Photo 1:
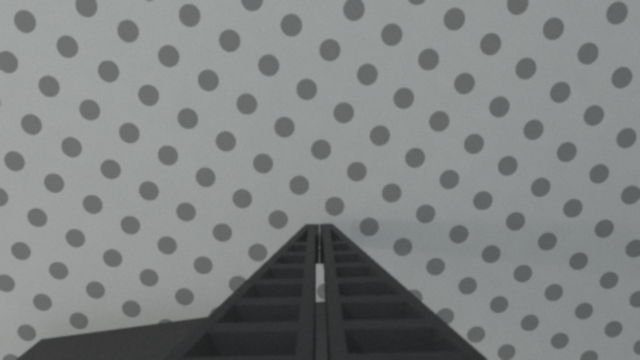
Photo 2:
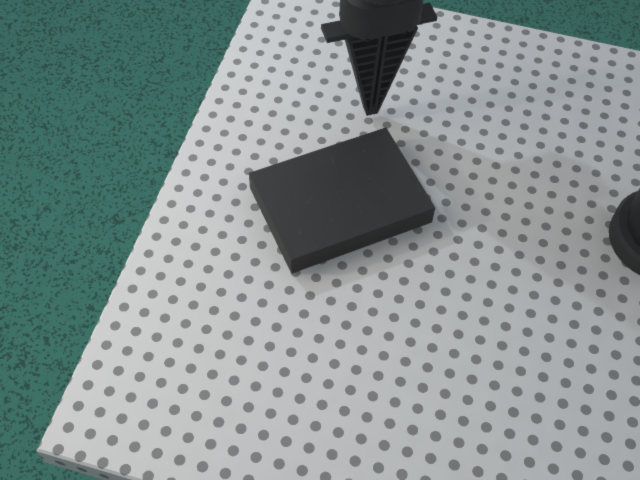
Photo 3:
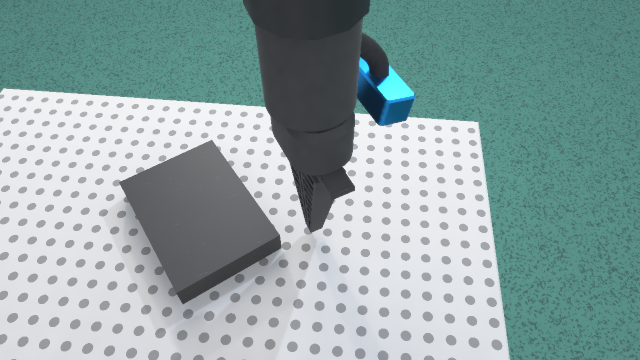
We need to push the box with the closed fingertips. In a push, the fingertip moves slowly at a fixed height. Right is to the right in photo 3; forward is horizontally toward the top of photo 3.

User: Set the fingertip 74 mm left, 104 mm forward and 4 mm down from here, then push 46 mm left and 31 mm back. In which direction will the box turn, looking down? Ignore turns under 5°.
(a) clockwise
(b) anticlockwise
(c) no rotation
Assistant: b
